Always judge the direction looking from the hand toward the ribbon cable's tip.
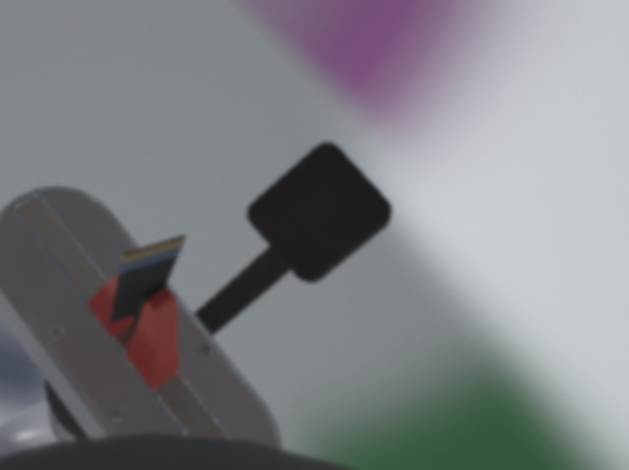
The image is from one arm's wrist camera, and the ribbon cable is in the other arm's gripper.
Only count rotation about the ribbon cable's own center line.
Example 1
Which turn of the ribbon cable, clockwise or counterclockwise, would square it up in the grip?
Clockwise

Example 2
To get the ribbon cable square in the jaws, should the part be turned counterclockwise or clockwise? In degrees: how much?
18° clockwise
